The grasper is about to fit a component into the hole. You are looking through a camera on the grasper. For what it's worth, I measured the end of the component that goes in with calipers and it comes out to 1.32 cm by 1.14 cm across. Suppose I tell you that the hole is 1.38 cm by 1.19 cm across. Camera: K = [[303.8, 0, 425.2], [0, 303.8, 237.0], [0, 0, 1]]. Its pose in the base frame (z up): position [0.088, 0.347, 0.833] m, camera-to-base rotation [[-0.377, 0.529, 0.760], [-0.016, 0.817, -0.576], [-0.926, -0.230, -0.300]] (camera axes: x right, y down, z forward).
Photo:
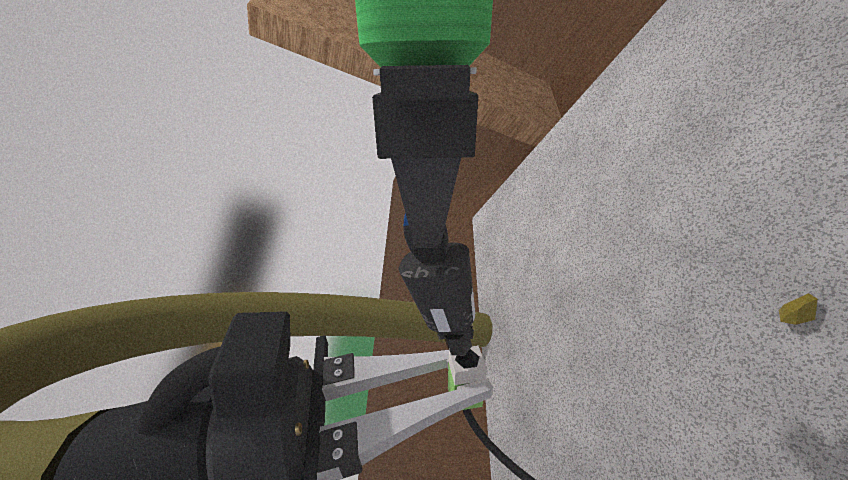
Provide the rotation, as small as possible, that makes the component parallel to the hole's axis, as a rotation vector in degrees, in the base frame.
[6, -13, -3]

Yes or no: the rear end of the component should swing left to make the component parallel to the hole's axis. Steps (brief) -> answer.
Tip at [459, 347]
50 mm back along its center line: [436, 267]
If it were straight, that would be at [464, 265]
The difference has a component of 27.8 px left
At about 2.29 px/mm, that's 27.8 / 2.29 = 12.1 mm
Its rear end leans asin(12.1 / 50) = 14° that way, so its tip points right
Answer: no

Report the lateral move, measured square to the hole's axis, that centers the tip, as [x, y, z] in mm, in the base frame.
[-1.3, -1.0, -4.3]

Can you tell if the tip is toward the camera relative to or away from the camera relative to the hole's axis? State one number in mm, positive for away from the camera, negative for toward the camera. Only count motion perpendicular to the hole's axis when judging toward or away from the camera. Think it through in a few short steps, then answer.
Tip at [459, 347], hole at [467, 358]
Gap along the axis ≈ 9.7 mm
Pushed straight in, it lands at [458, 360]
Its miss has a component of 2.7 px toward the camera
Scale that way ≈ 1.55 px/mm
Offset = 2.7 / 1.55 = 1.7 mm
Answer: -1.7

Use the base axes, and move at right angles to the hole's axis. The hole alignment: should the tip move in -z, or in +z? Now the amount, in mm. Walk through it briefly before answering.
Move right ≈ 4.3 mm, along [-0.45, 0.12, -0.88]
Move away from the camera ≈ 1.7 mm, along [0.35, -0.89, -0.30]
z: 4.3 × -0.88 + 1.7 × -0.3 = -4.3 mm
Answer: -z, 4.3 mm

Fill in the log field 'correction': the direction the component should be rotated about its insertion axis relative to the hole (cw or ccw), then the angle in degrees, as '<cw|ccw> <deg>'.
ccw 22

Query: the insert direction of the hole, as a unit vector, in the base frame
[0.82, 0.45, -0.36]

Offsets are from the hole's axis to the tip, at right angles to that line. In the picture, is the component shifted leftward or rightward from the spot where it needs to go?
It's shifted leftward.

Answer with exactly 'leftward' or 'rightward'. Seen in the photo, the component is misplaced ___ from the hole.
leftward

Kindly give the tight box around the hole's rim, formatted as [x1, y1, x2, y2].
[455, 349, 479, 368]

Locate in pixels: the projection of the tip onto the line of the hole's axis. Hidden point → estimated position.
[468, 345]

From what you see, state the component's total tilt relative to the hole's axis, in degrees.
14°
